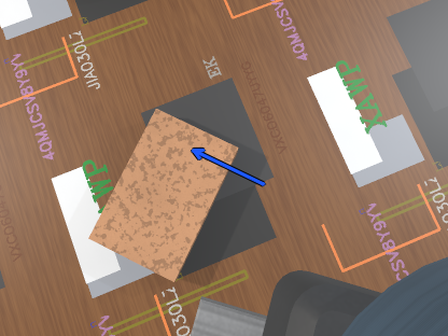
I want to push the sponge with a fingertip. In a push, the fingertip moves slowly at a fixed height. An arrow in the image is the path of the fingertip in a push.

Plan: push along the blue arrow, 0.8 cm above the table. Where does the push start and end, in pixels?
From (263, 184) to (193, 150)

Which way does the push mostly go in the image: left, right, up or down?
left

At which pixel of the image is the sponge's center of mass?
(166, 193)

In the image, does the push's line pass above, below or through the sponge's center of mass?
Above it

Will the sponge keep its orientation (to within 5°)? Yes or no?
No
